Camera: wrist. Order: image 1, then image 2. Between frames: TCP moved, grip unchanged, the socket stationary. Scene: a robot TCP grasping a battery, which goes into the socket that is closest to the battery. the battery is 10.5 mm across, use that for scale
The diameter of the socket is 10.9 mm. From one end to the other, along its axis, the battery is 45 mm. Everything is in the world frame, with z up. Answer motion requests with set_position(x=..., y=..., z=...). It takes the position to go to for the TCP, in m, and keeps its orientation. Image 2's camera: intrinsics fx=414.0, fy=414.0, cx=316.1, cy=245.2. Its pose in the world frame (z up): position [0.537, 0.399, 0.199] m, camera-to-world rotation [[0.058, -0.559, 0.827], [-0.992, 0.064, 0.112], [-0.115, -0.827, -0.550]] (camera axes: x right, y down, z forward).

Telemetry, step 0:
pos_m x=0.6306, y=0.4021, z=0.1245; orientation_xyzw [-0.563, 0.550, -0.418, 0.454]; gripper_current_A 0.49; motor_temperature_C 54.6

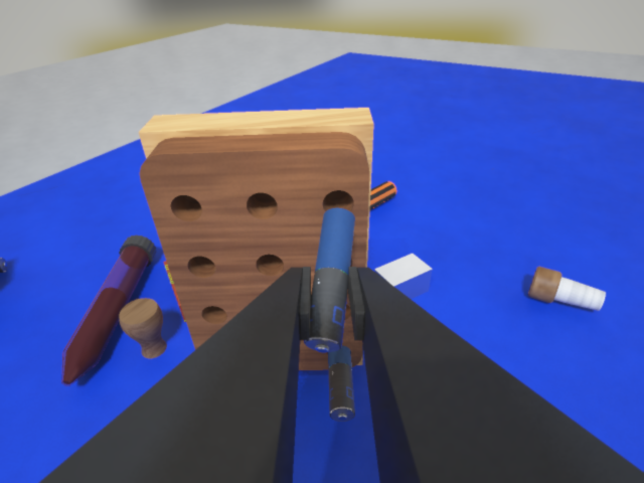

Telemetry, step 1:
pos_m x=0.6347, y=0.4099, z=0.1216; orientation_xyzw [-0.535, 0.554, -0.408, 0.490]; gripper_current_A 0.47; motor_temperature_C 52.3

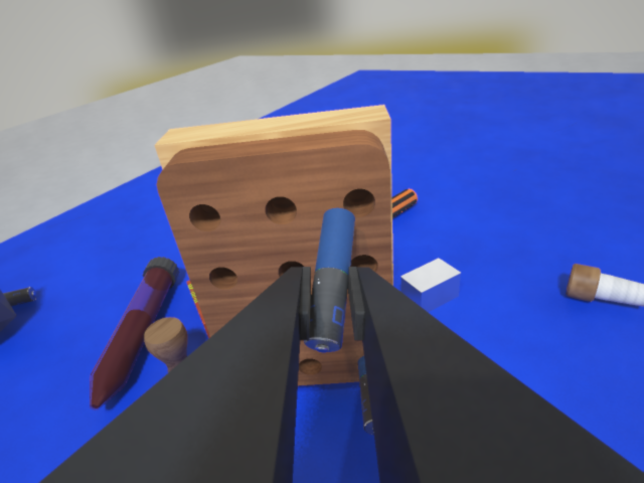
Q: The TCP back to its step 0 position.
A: set_position(x=0.6306, y=0.4021, z=0.1245)
